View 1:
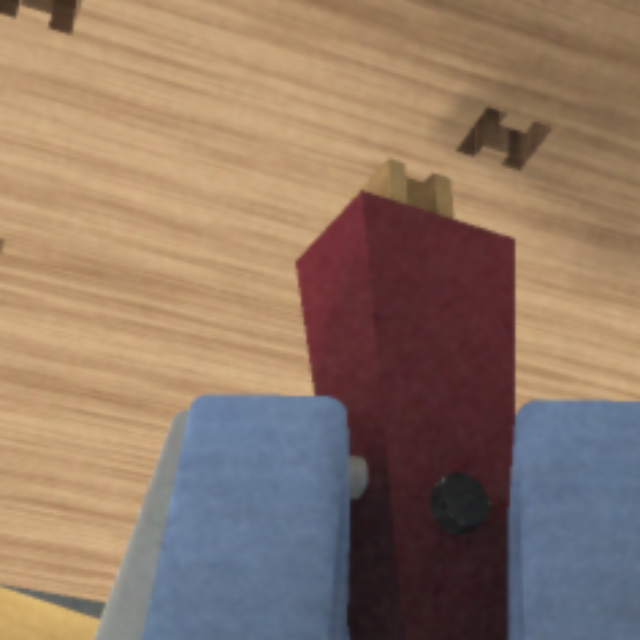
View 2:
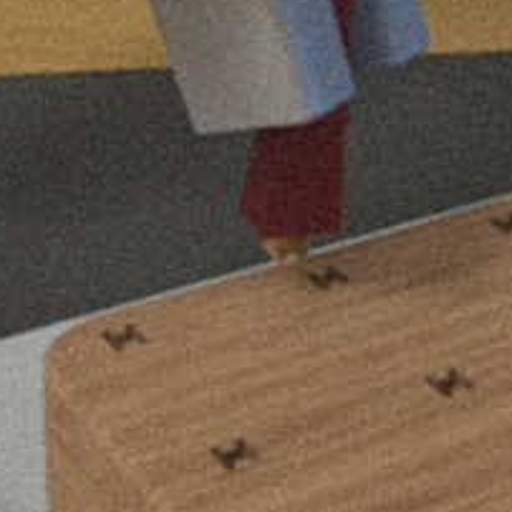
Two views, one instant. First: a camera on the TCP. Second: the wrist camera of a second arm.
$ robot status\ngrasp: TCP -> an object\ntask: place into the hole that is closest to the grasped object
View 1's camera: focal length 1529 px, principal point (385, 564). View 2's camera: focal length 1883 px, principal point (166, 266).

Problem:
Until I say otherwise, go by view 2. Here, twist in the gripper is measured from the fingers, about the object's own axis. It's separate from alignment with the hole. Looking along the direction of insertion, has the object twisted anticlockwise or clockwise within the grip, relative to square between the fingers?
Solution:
clockwise
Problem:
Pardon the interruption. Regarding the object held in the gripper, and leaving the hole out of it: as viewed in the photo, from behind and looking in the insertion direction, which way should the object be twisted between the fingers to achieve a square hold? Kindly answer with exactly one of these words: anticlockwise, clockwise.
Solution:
anticlockwise
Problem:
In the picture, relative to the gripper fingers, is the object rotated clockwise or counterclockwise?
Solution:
It's rotated clockwise.
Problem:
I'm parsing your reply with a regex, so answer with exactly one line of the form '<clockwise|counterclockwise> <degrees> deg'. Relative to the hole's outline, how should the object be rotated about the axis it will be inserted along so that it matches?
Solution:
counterclockwise 8.3 deg
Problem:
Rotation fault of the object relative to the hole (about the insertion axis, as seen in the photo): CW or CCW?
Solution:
CW
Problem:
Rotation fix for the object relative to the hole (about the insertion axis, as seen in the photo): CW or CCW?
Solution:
CCW
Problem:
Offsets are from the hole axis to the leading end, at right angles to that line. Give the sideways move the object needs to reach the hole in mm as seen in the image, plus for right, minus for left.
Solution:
+6.3 mm
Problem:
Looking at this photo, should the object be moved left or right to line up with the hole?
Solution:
It should be moved right.
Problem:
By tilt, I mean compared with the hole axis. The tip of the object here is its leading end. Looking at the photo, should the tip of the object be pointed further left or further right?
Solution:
It should be pointed further right.
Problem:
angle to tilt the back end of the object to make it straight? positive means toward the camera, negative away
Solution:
+3.0°
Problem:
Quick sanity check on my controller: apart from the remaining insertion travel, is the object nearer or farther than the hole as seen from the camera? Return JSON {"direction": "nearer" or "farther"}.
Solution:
{"direction": "nearer"}
